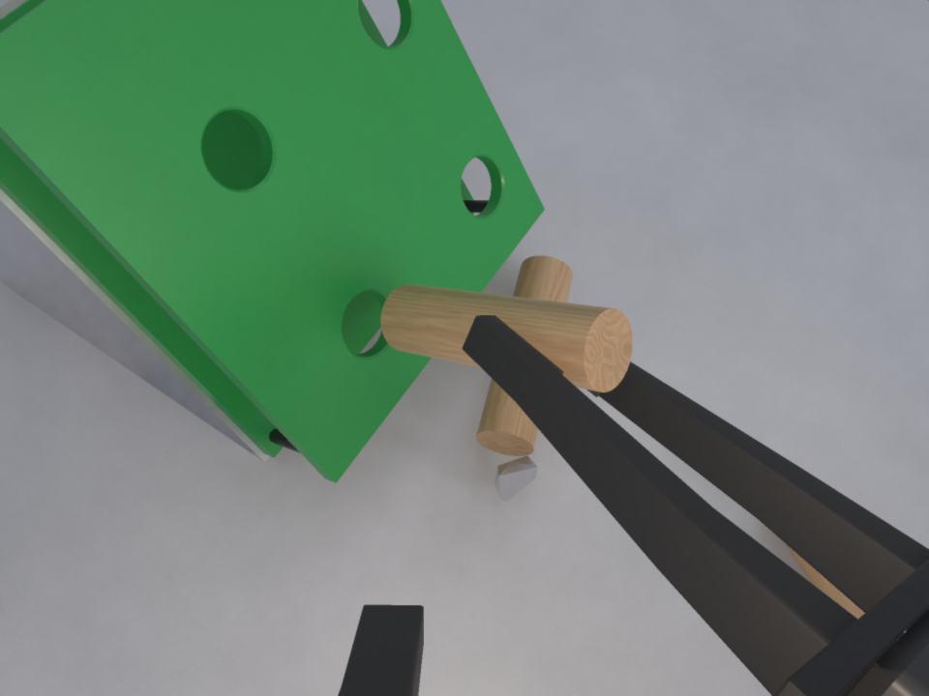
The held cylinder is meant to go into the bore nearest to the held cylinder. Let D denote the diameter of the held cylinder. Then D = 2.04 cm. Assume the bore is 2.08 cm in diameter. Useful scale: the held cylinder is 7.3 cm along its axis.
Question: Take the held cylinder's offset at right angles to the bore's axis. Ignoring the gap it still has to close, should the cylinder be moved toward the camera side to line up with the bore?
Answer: Yes
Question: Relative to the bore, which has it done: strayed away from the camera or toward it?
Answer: away
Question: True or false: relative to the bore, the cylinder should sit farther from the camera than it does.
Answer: False
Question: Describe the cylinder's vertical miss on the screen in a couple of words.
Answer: Too far up
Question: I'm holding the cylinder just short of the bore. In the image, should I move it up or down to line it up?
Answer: down
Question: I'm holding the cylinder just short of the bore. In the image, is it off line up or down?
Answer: up
